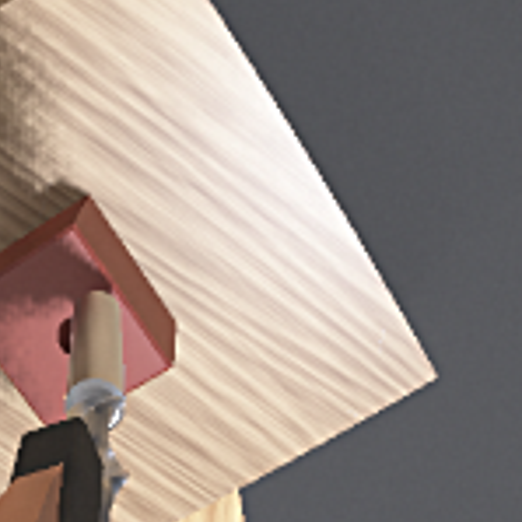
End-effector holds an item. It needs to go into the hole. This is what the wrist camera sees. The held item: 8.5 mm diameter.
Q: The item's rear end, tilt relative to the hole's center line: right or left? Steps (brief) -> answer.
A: Leading end at [96, 312]
30 mm back along its center line: [95, 378]
If it were straight, that would be at [76, 378]
The difference has a component of 17.8 px right
At about 6.75 px/mm, that's 17.8 / 6.75 = 2.6 mm
Its rear end leans asin(2.6 / 30) = 5° that way, so its leading end points left
Answer: Right

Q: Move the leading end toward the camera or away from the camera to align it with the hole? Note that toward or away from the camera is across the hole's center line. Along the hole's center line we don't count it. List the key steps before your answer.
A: Leading end at [96, 312], hole at [79, 336]
Gap along the axis ≈ 9.0 mm
Pushed straight in, it lands at [101, 296]
Its miss has a component of 45.4 px toward the camera
Scale that way ≈ 5.01 px/mm
Offset = 45.4 / 5.01 = 9.1 mm
Answer: Away

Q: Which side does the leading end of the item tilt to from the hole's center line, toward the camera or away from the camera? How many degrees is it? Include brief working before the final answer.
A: Leading end at [96, 312]
30 mm back along its center line: [95, 378]
If it were straight, that would be at [76, 378]
The difference has a component of 5.9 px toward the camera
At about 6.16 px/mm, that's 5.9 / 6.16 = 1.0 mm
Its rear end leans asin(1.0 / 30) = 2° that way, so its leading end points away from the camera
Answer: Away, 2 degrees

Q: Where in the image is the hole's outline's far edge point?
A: [73, 357]

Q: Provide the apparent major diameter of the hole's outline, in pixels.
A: 46 px

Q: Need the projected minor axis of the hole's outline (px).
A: 42 px

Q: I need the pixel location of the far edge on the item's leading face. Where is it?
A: [91, 329]

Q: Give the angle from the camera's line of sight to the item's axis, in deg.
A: 19 degrees

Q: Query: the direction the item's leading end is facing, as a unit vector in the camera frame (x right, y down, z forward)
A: [-0.04, -0.33, 0.94]

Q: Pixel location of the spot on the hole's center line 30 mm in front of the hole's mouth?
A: [58, 403]

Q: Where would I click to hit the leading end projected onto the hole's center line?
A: [74, 354]
